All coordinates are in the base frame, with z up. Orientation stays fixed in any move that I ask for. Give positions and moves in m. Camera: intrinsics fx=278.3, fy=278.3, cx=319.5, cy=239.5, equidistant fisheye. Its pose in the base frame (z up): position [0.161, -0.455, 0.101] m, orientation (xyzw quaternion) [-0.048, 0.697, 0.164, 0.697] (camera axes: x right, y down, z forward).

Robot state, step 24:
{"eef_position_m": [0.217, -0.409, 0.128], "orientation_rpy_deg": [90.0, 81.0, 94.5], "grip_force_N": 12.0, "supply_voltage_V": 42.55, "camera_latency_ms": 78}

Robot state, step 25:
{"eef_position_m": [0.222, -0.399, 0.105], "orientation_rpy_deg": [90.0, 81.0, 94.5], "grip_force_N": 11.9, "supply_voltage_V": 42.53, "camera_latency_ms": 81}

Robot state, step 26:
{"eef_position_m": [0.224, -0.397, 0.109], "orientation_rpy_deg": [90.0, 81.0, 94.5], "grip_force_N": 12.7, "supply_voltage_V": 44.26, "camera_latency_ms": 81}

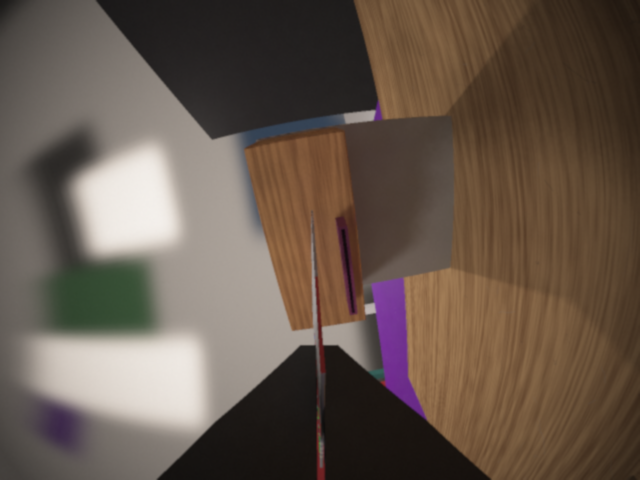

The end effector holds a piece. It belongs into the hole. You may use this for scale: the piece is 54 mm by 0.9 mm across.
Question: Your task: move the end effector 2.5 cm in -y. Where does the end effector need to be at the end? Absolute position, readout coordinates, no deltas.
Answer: [0.224, -0.422, 0.109]

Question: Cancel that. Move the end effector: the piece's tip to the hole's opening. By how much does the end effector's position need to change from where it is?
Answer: [0.013, 0.015, -0.017]
